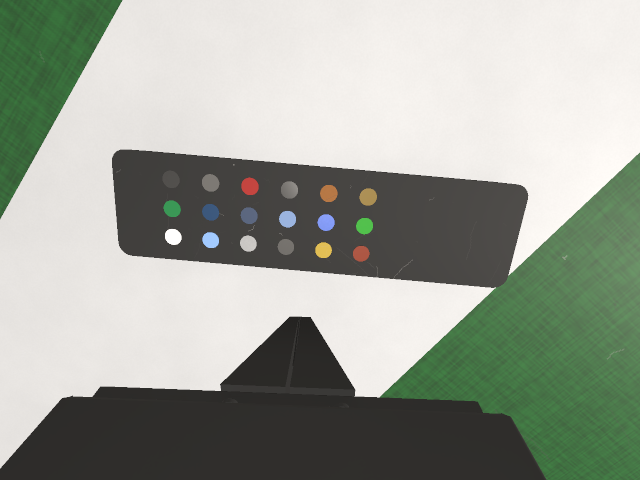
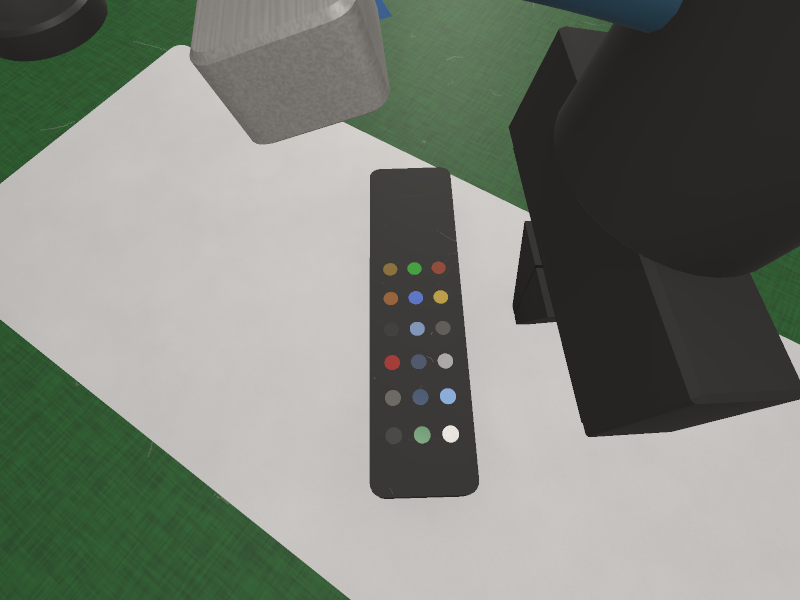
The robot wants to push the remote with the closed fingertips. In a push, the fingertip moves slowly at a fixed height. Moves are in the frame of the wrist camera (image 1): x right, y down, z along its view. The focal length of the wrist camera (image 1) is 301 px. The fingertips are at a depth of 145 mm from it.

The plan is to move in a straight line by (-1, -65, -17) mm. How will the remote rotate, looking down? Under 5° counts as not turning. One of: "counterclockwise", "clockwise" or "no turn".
clockwise

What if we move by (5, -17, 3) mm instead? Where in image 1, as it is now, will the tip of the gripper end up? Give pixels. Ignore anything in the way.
(311, 284)
